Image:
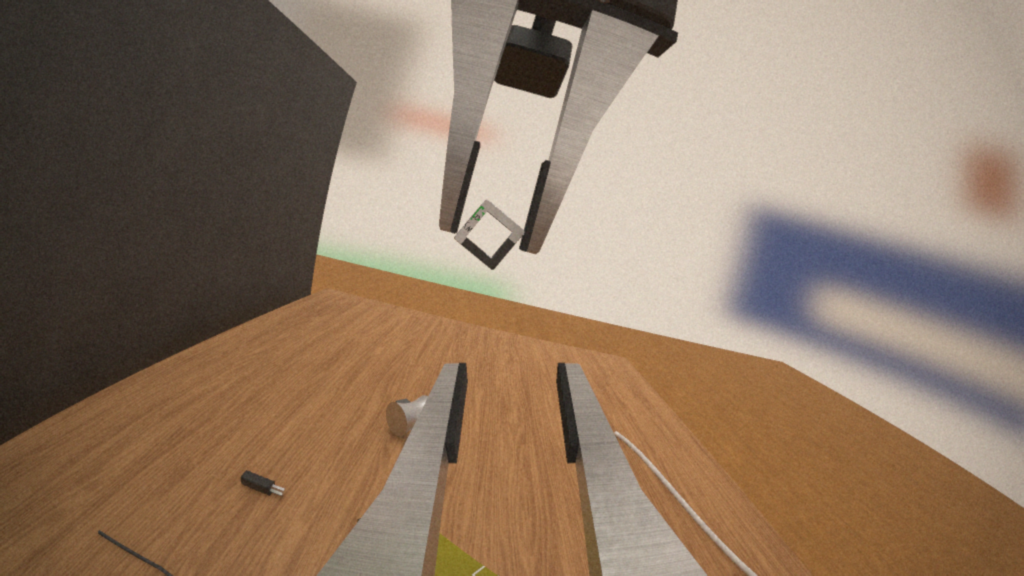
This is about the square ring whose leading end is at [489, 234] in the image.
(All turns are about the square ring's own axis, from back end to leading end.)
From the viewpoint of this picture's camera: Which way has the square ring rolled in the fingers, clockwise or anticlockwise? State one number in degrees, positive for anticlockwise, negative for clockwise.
-25
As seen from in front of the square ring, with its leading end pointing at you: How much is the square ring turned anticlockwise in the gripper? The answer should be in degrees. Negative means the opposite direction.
-25
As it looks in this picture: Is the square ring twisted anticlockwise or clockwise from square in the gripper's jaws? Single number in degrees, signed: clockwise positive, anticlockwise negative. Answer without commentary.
25
